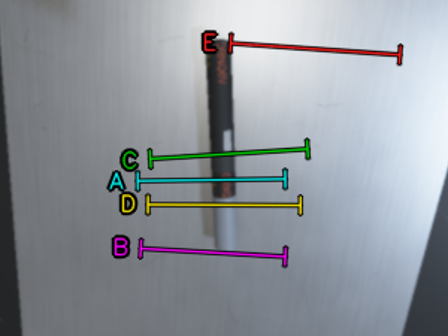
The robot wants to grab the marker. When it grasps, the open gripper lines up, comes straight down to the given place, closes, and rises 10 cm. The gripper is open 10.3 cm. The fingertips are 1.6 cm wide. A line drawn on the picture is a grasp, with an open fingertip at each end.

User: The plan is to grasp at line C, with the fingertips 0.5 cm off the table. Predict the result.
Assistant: It's held firmly, and lifts cleanly.
